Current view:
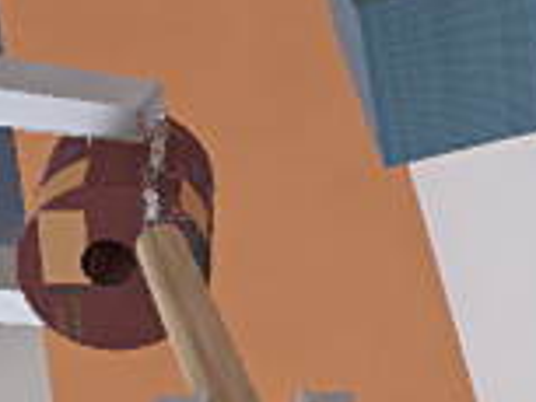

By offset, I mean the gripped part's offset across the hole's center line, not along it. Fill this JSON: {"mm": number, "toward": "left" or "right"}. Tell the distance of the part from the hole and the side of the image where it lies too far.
{"mm": 8.9, "toward": "right"}
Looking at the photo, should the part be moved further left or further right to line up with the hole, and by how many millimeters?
Further left, 8.9 mm
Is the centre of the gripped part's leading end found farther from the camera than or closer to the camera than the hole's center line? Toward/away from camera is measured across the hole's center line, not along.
closer
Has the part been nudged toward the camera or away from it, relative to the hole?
Toward it
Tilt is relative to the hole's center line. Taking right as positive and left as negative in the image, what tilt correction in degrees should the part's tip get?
16°
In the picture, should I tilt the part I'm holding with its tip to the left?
No
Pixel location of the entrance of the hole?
(108, 263)
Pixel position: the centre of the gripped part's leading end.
(159, 243)
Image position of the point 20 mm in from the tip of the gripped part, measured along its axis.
(185, 304)
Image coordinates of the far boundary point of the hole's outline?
(104, 286)
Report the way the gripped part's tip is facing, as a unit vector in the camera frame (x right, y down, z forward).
[-0.29, -0.34, 0.89]
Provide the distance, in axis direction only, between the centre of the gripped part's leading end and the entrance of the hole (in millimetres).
5.5
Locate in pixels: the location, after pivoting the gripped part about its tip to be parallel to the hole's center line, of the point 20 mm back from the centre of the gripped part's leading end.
(151, 306)
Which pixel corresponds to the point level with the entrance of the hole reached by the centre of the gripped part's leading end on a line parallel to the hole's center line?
(161, 228)
